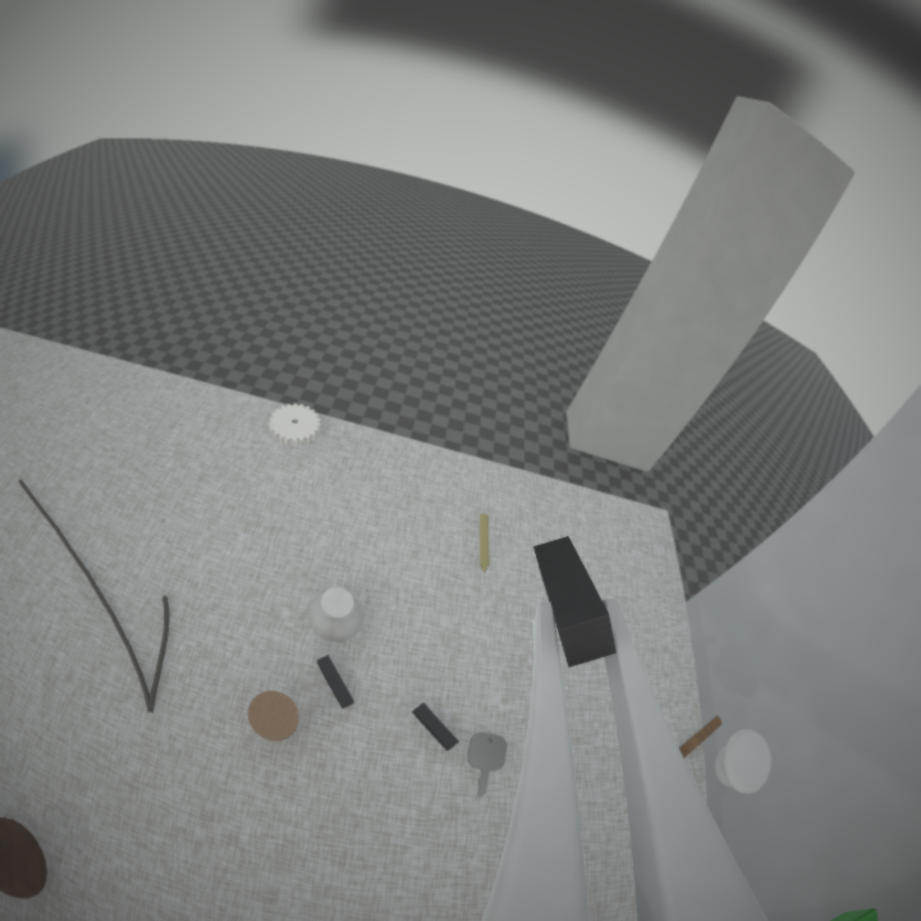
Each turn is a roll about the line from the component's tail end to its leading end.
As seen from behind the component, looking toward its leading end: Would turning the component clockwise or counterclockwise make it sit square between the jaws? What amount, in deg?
17.1° clockwise

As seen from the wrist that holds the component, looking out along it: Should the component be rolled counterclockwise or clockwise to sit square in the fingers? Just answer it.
Clockwise

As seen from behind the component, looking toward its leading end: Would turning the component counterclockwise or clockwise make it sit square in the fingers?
Clockwise

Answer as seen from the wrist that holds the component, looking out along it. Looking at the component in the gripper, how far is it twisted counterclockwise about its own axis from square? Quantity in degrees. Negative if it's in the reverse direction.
17.1
